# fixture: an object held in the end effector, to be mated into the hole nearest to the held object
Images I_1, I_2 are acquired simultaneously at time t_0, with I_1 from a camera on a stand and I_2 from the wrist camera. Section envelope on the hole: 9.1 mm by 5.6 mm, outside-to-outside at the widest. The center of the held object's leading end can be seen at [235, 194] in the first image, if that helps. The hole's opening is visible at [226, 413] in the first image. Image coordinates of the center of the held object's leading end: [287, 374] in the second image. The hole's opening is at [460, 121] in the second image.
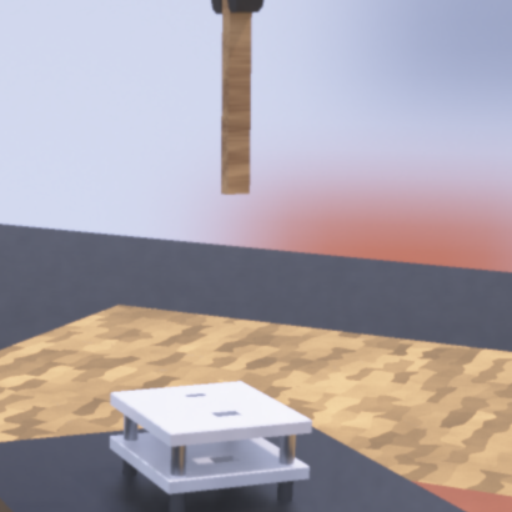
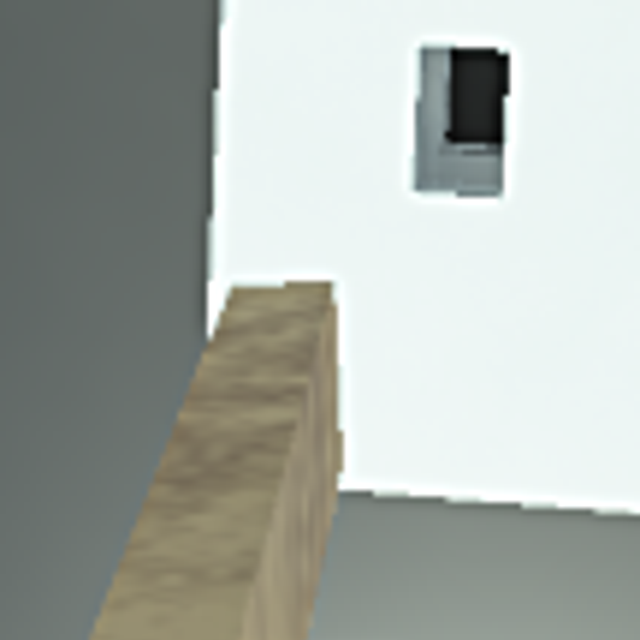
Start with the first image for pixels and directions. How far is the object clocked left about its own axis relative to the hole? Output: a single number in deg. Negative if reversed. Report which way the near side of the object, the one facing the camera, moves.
-6
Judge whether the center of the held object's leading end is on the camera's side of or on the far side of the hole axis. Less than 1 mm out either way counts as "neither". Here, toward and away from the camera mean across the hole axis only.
neither
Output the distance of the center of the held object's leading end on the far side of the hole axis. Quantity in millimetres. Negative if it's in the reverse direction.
-0.1
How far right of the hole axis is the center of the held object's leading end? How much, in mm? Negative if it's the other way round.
+0.2
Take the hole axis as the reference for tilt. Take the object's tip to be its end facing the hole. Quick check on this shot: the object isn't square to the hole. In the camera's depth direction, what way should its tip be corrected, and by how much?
Away from the camera, 4°
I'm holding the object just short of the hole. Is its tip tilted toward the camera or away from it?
Toward the camera.
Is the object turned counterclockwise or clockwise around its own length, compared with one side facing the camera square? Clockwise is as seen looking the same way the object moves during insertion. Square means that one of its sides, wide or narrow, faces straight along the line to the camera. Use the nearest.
counterclockwise
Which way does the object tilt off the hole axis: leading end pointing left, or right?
right
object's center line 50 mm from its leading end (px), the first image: [236, 30]
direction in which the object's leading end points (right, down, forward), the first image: [0.02, 0.98, 0.19]
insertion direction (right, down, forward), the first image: [0.00, 0.96, 0.27]
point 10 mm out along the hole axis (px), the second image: [443, 147]
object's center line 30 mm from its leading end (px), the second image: [231, 564]
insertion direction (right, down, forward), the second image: [0.08, -0.18, 0.98]
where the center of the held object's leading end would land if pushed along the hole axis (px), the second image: [457, 123]
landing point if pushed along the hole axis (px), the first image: [226, 413]
